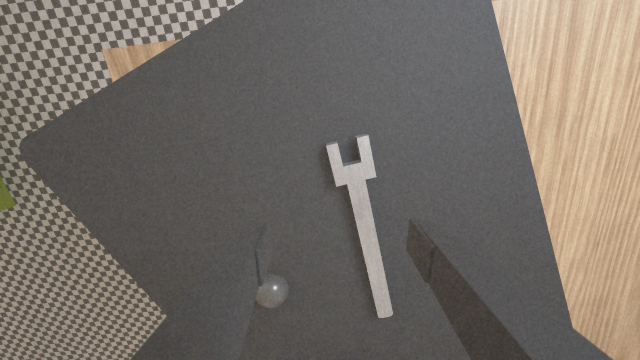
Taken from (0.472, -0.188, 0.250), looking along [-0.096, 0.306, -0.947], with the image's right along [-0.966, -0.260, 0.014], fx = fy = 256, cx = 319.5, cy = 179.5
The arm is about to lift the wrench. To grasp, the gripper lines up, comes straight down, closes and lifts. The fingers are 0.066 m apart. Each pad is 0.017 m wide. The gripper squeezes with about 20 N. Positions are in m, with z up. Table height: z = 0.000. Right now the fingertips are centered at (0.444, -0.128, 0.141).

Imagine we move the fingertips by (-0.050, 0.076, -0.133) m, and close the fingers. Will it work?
Yes

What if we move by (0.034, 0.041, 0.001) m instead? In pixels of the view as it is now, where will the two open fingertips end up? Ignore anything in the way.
(190, 290) and (318, 288)

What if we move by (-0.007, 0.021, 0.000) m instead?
(275, 273) and (404, 271)

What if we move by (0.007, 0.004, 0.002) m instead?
(253, 242) and (391, 239)

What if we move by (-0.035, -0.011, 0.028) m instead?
(355, 270) and (527, 267)

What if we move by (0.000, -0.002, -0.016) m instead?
(276, 218) and (398, 216)

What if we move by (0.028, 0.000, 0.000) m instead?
(211, 223) and (351, 220)

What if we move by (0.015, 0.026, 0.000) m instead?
(232, 274) and (361, 271)

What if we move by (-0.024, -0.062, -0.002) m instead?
(357, 122) and (511, 120)
